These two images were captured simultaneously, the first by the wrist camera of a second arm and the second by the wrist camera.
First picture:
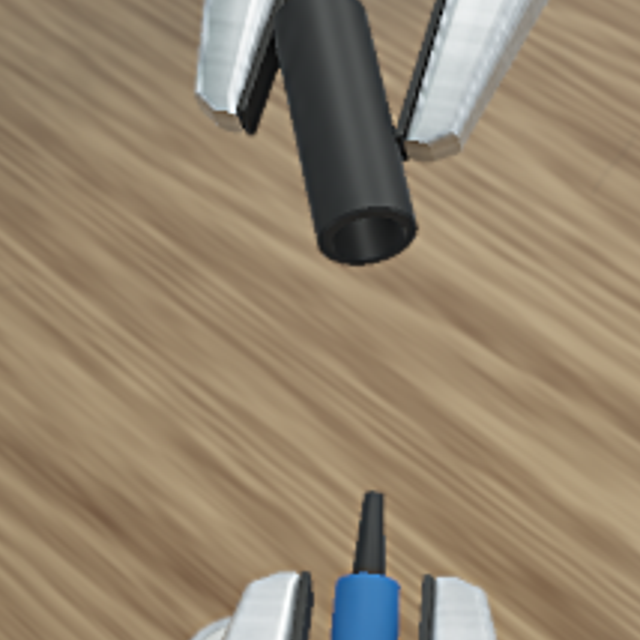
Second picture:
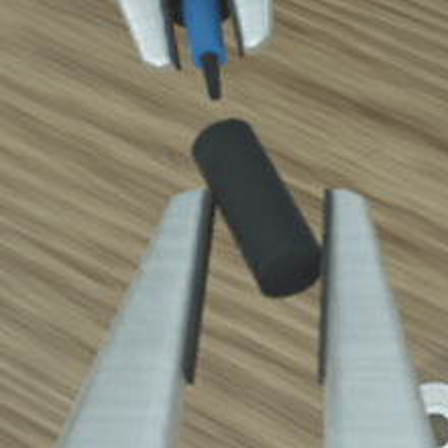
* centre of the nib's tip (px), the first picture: (374, 495)
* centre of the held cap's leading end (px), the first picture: (368, 238)
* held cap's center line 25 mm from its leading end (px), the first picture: (325, 45)
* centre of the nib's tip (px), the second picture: (215, 97)
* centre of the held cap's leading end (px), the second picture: (222, 142)
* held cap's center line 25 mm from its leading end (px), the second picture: (284, 257)
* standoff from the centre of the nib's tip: 23 mm
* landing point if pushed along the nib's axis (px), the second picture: (206, 43)
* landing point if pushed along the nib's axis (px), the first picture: (353, 434)
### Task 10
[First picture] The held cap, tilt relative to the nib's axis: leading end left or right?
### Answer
right
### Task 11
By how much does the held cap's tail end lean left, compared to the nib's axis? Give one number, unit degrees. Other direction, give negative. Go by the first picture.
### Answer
14
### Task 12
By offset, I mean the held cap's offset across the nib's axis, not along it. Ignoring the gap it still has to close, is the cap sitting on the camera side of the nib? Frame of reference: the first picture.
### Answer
Yes
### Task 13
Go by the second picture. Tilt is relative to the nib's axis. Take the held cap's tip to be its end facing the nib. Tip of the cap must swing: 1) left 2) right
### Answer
2
